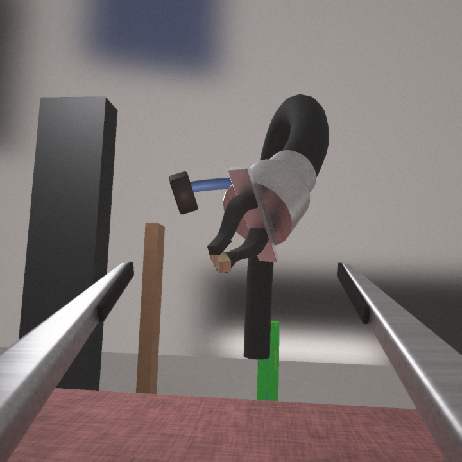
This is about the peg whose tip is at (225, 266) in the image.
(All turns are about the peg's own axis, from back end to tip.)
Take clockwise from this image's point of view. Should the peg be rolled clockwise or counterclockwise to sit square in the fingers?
Counterclockwise

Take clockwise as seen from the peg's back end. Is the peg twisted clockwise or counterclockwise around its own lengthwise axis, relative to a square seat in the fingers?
Counterclockwise
